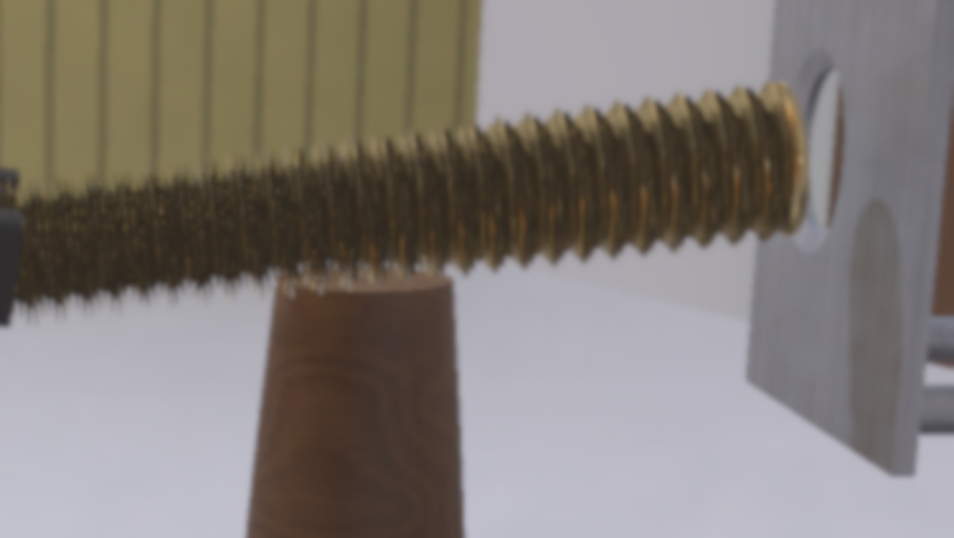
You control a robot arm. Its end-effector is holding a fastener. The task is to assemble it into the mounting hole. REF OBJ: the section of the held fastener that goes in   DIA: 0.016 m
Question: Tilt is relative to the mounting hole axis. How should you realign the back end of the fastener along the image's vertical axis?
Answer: Tilt it up
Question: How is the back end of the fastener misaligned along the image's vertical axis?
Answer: Tilted down
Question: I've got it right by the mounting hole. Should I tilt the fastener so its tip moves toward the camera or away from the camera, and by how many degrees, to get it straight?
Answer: Tip away from the camera, 2.9°
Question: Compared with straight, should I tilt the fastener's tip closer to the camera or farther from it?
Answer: Farther from the camera.
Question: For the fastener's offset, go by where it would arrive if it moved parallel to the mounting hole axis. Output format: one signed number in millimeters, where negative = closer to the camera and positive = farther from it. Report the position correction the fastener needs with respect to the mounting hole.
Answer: 19.0
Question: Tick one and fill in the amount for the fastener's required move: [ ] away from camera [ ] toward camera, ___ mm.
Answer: Away from camera, 19.0 mm
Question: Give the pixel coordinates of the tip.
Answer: (791, 158)
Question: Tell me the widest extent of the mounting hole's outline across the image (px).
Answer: 167 px
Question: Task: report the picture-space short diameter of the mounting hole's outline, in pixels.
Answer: 48 px
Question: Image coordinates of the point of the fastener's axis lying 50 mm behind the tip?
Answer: (281, 221)
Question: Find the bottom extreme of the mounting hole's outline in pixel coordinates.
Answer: (808, 234)
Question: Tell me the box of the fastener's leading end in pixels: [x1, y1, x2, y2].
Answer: [774, 85, 809, 231]
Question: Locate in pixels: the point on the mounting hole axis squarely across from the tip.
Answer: (740, 152)
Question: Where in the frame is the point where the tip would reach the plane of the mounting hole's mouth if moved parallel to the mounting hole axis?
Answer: (869, 157)
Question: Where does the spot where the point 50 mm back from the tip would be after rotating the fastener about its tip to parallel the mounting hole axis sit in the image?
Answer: (281, 167)
